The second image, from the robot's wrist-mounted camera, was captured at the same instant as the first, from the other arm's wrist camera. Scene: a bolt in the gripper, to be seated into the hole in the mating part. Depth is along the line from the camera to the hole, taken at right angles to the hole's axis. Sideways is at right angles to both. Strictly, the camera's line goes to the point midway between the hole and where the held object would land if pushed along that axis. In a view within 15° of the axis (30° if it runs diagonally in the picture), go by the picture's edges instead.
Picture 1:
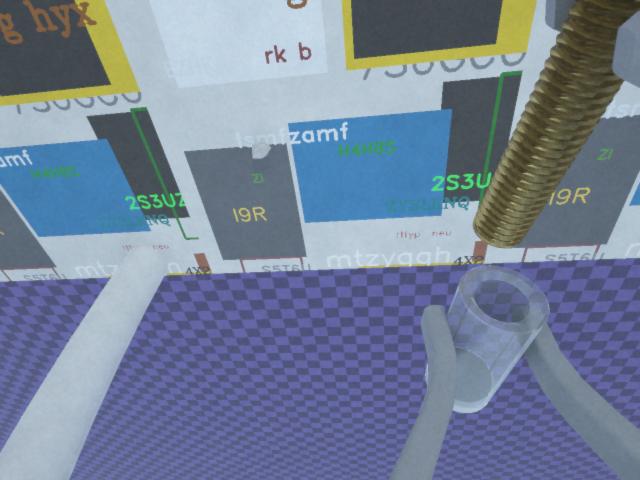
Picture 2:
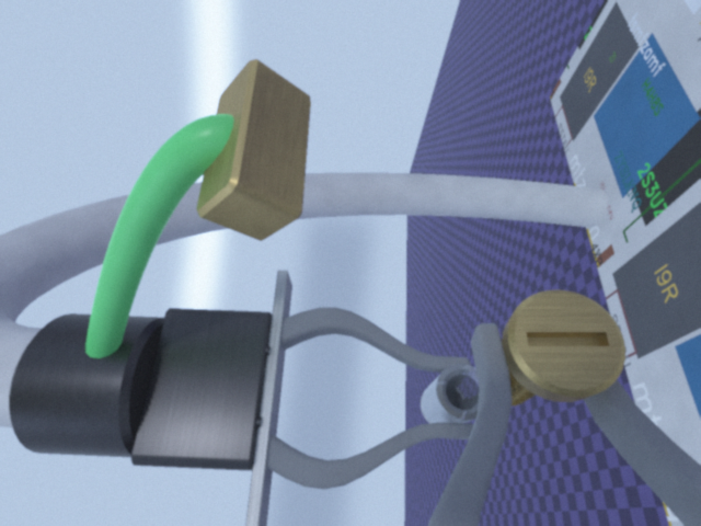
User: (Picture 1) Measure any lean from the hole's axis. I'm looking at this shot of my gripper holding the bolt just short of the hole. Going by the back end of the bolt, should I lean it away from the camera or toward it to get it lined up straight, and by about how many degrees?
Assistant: Away from the camera, 6°
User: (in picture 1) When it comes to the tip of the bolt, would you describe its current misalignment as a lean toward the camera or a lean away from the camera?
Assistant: Away
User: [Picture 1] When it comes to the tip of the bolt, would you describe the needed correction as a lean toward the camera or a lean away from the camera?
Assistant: Toward
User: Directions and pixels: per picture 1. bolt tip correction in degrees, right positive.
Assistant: 4
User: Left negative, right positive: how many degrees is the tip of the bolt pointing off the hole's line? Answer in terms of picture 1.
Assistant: -4°
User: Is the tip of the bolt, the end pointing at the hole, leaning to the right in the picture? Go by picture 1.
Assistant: No
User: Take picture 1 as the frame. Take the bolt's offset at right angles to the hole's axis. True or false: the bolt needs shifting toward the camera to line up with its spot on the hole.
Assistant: True
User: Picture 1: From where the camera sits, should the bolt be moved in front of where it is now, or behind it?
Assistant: in front
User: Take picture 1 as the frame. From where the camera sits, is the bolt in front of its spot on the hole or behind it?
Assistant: behind
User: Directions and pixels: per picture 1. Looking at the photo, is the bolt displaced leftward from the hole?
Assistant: Yes
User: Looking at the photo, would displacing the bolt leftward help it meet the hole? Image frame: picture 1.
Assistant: No
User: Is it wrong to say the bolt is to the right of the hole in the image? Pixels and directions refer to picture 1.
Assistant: Yes
